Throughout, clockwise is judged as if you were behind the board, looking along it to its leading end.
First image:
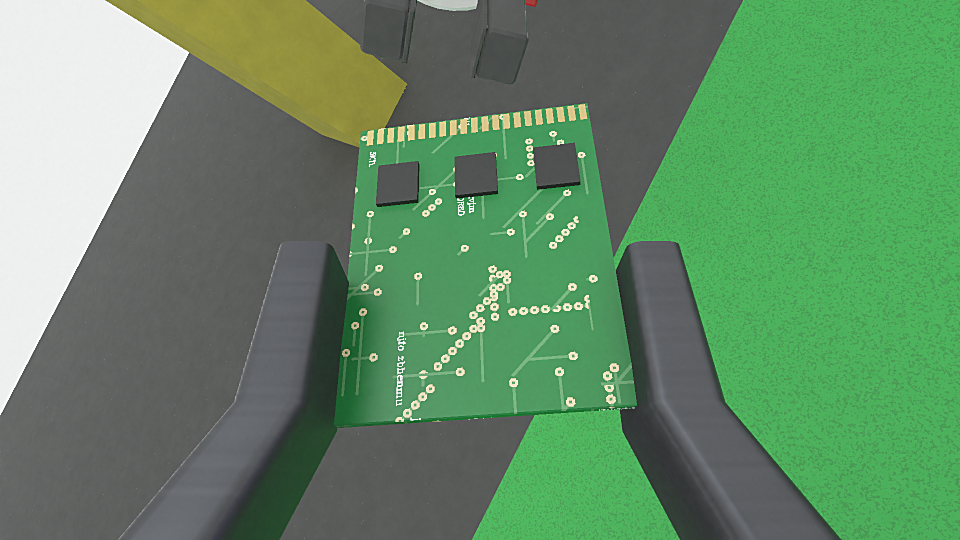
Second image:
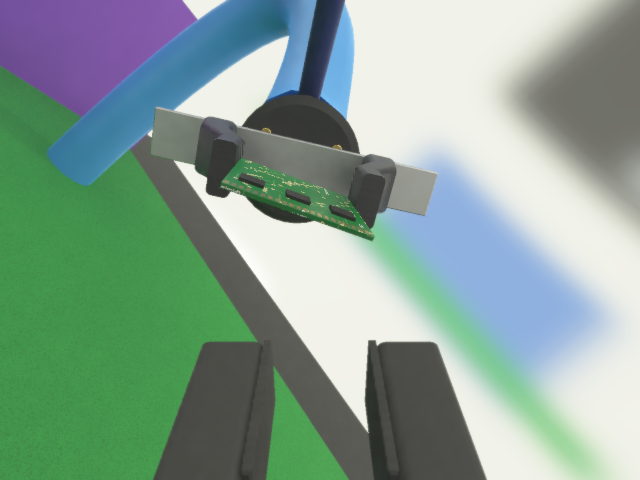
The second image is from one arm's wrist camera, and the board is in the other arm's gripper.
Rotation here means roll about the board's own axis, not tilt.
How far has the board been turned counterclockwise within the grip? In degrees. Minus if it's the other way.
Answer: 8
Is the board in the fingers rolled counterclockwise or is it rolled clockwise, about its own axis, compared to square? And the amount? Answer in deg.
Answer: 8° counterclockwise
